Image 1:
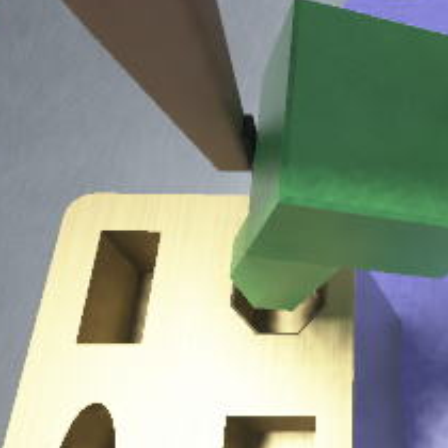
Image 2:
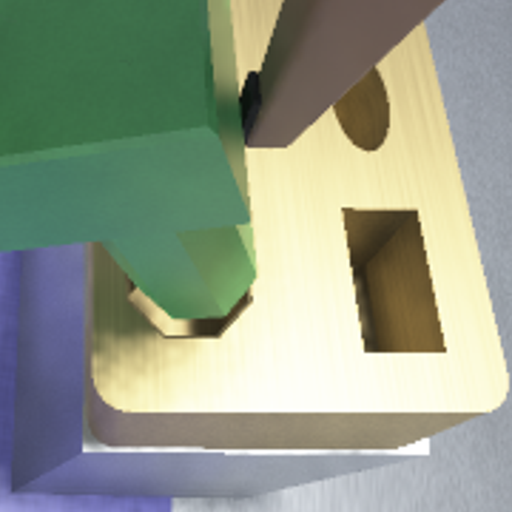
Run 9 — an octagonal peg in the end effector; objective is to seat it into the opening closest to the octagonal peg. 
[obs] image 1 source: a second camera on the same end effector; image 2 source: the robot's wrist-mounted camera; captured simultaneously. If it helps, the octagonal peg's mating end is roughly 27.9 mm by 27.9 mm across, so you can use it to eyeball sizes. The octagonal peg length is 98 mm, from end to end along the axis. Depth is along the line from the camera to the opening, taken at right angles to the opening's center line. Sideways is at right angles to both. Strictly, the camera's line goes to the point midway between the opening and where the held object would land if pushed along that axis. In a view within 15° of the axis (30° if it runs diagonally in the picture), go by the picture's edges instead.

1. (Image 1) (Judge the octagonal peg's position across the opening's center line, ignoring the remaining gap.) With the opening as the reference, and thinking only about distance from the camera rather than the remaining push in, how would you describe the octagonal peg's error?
Further from the camera than the target

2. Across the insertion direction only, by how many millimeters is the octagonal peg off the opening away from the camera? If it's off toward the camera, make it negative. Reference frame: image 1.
+1.6 mm

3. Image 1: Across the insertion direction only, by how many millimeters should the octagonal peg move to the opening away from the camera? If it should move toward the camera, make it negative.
-1.6 mm

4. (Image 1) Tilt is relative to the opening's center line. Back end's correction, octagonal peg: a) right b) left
b

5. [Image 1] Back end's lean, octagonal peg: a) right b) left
a

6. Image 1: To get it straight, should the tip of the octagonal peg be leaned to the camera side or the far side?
Lean it 8° to the camera side.
